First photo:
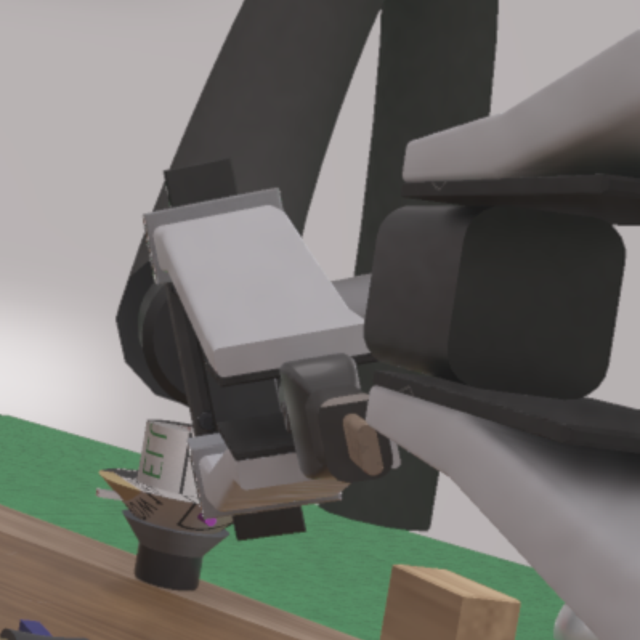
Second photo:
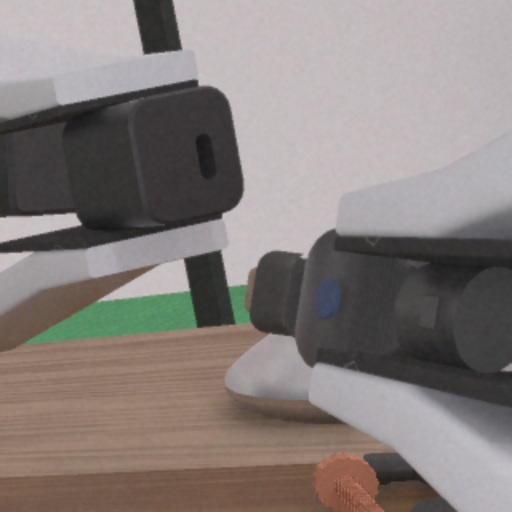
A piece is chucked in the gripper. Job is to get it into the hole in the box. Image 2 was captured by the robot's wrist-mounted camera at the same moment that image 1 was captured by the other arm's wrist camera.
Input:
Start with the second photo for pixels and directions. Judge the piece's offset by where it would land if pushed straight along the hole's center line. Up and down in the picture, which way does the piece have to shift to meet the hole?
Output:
Up

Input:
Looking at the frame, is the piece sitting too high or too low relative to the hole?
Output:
Too low

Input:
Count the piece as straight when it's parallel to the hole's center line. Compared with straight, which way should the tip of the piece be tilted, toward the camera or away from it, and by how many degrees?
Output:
Toward the camera, 13°

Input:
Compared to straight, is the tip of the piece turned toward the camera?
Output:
No

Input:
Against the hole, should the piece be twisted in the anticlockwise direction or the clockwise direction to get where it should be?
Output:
anticlockwise

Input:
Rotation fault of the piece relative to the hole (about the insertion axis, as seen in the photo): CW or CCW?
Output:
CW

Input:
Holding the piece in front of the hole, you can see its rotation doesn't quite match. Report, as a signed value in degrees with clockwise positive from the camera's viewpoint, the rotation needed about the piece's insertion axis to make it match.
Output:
-19 degrees

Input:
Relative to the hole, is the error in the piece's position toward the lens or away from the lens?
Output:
Away from the lens

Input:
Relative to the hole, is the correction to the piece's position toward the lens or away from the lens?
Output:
Toward the lens

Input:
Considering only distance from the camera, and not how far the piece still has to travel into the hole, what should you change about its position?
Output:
Move it closer to the camera

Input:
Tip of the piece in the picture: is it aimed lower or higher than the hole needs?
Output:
higher
